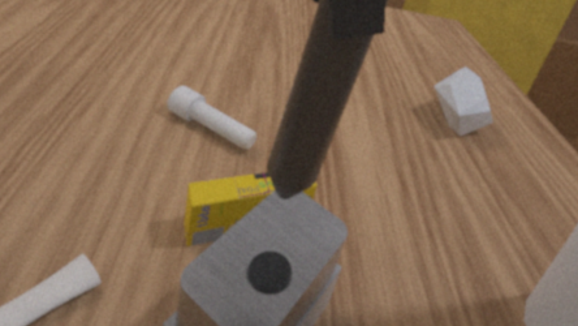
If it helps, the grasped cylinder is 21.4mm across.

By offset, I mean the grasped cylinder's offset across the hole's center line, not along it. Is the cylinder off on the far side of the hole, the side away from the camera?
No

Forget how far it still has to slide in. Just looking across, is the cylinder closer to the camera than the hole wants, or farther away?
closer

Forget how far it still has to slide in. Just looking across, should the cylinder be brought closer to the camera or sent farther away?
farther away

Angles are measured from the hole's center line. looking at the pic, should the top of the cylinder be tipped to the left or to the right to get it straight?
left

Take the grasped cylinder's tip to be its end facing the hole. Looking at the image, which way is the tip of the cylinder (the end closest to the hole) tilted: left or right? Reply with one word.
left

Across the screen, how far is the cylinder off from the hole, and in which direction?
3 mm to the left

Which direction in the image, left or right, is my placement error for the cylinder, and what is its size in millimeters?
Left, 3 mm

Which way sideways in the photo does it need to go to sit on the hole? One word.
right
